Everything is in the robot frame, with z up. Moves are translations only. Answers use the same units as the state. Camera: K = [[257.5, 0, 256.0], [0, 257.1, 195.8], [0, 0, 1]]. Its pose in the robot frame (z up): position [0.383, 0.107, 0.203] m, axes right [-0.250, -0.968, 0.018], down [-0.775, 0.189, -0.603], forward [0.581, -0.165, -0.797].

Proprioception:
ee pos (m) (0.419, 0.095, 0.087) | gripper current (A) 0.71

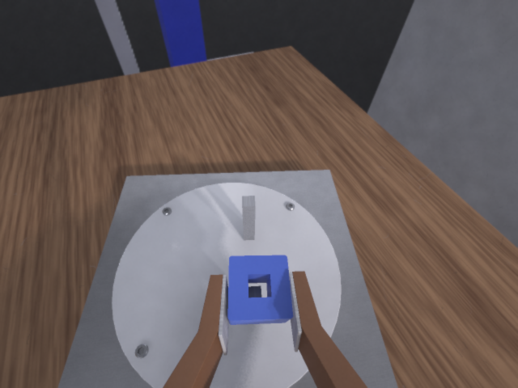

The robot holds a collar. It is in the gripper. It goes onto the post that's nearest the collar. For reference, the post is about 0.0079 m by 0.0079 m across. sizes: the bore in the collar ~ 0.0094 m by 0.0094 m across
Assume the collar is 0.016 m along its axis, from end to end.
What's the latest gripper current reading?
0.71 A
